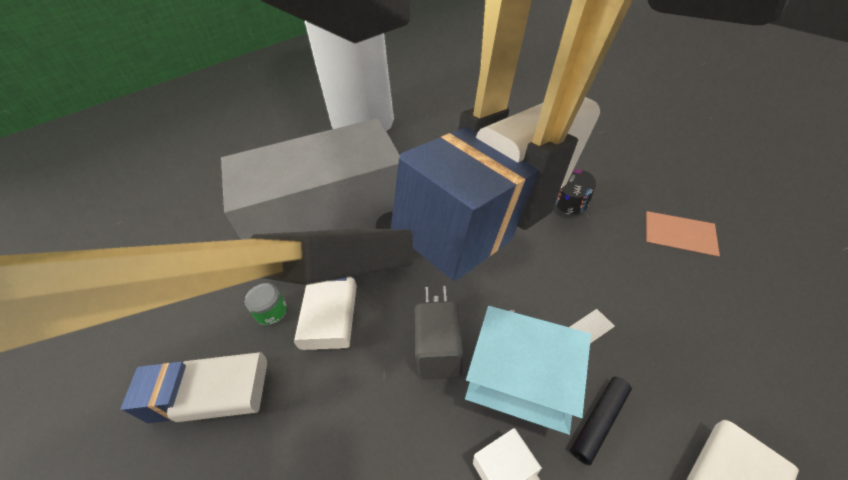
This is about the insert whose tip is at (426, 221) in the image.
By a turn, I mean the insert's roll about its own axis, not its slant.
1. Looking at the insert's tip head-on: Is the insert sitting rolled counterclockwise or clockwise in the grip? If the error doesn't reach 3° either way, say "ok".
clockwise

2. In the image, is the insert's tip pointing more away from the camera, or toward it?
toward

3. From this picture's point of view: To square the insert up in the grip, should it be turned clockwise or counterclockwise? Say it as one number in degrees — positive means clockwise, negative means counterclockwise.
-5

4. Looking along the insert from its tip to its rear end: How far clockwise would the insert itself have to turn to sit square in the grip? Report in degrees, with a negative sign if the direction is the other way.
-5

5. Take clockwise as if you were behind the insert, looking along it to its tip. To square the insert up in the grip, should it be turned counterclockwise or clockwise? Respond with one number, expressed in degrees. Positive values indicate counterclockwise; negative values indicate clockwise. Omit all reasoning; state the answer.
-5
